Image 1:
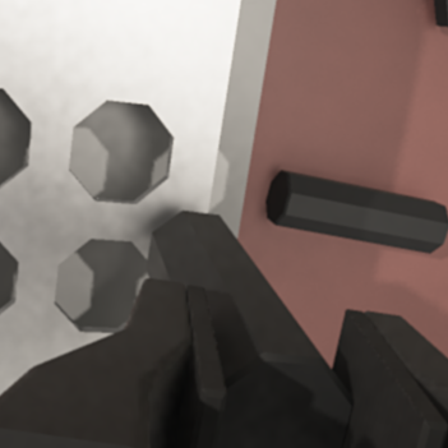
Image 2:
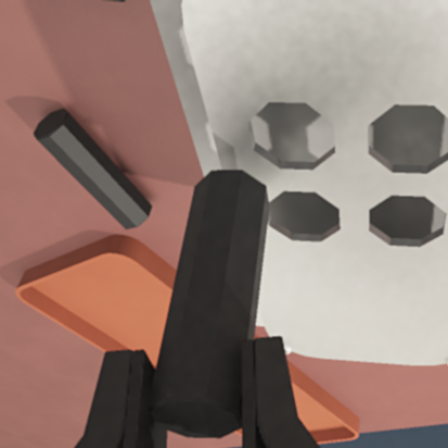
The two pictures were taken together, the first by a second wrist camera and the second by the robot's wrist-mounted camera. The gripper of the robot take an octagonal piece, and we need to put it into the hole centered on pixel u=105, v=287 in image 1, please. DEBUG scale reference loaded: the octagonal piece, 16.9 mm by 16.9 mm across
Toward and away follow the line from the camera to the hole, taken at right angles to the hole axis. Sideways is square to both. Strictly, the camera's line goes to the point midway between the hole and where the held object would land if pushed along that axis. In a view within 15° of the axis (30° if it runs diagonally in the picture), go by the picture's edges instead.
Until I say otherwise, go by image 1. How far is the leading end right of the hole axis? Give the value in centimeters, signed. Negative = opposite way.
+1.76

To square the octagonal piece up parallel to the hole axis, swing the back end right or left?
Right
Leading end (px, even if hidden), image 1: [192, 254]
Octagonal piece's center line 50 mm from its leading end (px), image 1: [261, 388]
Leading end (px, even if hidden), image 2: [233, 194]
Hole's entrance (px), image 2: [292, 137]
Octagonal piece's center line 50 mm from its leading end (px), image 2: [202, 381]
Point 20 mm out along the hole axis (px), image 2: [278, 203]
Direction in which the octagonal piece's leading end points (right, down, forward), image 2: [0.05, -0.82, 0.57]
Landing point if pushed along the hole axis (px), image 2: [239, 169]
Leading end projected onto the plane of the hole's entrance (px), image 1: [181, 241]
